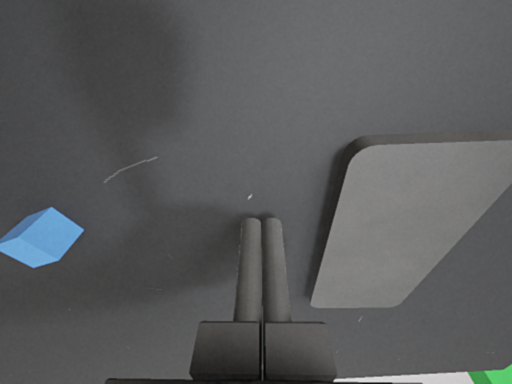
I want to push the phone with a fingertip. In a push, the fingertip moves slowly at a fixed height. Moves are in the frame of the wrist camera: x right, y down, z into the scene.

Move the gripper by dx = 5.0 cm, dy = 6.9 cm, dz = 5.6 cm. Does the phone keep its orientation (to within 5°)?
No

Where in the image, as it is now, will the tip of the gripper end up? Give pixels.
[318, 297]

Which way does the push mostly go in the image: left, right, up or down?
down

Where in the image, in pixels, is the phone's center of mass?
[379, 250]
